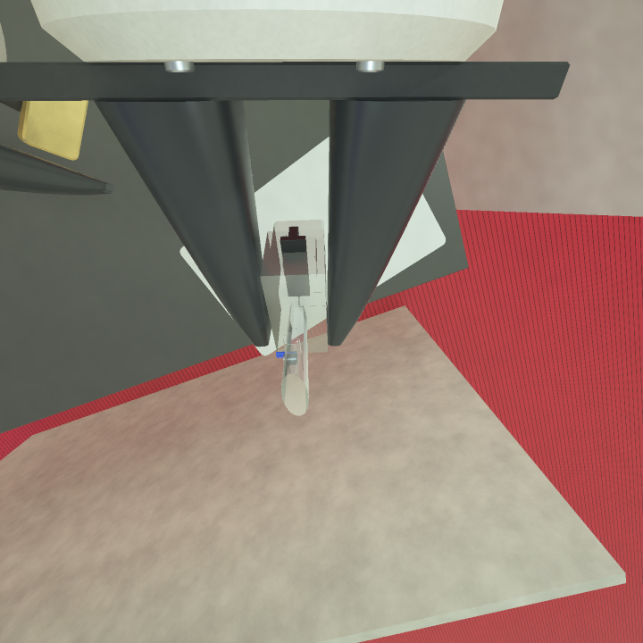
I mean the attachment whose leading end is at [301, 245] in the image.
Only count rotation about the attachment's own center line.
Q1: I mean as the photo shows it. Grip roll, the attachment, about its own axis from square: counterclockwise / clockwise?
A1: Counterclockwise

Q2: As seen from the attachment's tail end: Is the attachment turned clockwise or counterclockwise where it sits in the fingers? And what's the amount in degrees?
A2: 2° counterclockwise

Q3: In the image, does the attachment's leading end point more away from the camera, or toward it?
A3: Away

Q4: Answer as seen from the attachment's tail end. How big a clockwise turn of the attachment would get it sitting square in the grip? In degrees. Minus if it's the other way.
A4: 2
